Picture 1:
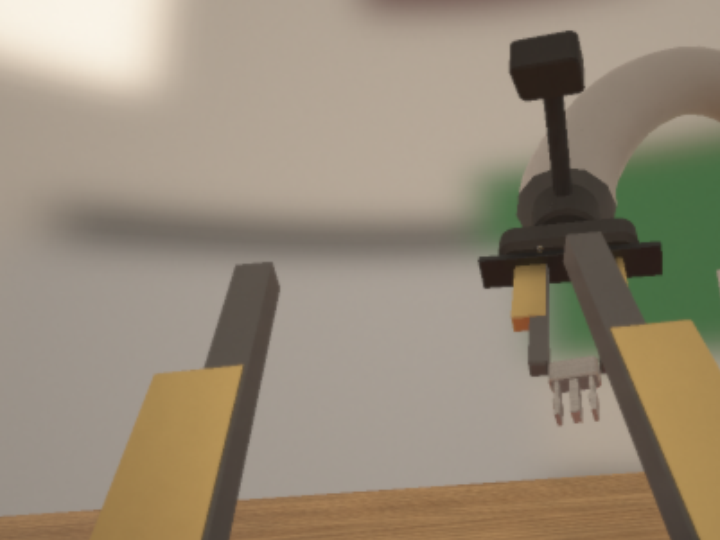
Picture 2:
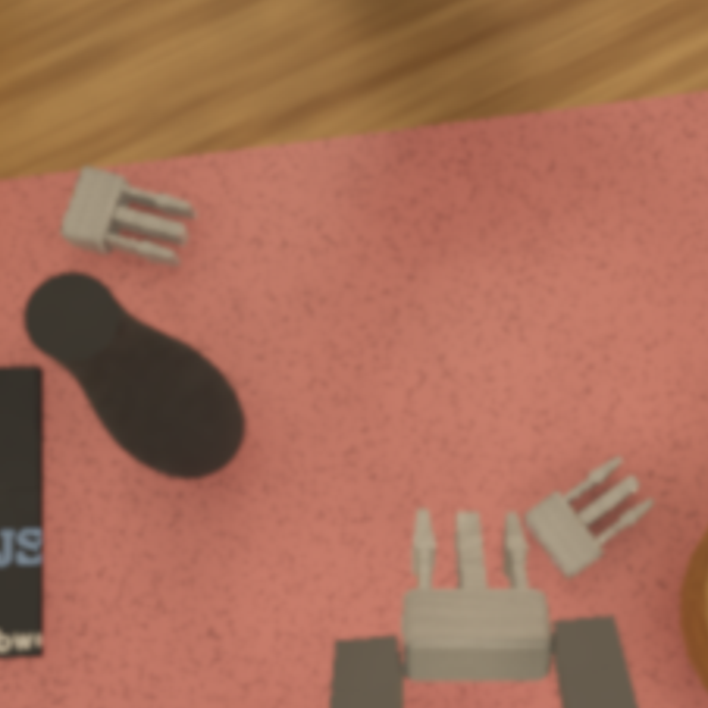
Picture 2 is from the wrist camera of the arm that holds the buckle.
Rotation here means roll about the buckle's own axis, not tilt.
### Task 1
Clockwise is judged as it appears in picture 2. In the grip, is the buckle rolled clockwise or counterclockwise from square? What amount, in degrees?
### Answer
8 degrees clockwise

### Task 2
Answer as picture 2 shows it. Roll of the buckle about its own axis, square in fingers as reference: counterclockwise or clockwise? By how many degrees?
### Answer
8 degrees clockwise
